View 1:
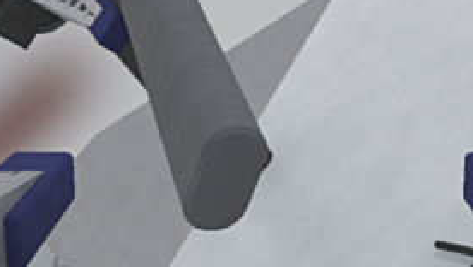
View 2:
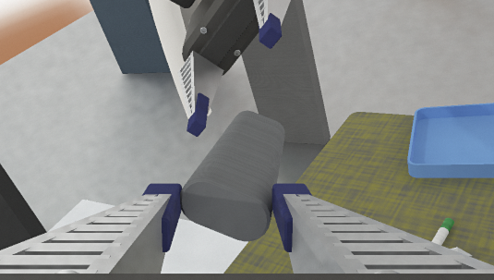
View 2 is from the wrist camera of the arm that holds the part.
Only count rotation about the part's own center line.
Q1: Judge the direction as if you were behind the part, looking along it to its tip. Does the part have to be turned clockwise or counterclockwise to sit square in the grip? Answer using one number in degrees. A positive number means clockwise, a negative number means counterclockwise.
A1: -20

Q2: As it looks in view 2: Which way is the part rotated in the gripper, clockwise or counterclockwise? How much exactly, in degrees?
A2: clockwise, 20°
